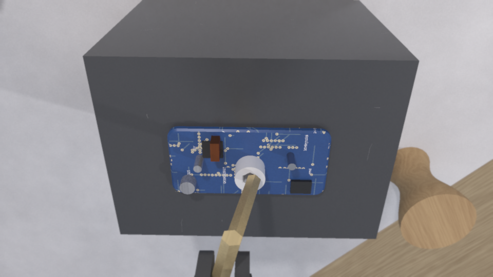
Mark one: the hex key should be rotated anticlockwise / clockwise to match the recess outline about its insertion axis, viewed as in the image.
anticlockwise
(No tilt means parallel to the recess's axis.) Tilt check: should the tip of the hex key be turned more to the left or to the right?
left
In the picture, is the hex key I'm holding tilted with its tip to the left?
No
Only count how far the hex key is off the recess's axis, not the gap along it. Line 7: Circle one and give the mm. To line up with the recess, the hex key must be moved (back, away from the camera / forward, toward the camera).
Back, away from the camera, 0.9 mm
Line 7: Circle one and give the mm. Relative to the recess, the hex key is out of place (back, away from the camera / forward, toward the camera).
Forward, toward the camera, 0.9 mm
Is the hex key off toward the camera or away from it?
toward
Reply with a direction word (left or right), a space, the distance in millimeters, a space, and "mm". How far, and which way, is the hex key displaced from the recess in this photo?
right 1.6 mm
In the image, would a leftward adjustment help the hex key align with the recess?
Yes
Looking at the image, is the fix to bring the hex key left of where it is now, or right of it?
The fix is to bring it left.
